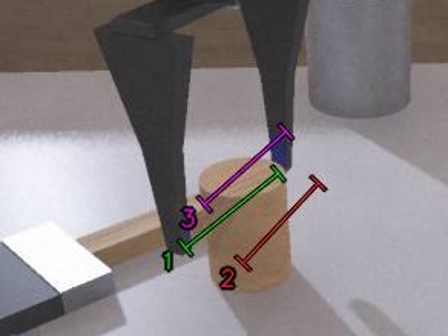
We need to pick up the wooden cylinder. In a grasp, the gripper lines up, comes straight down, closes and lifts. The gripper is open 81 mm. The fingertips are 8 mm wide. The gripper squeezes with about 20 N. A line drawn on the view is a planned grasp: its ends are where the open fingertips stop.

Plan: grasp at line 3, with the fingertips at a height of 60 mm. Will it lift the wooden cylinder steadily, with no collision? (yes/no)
no
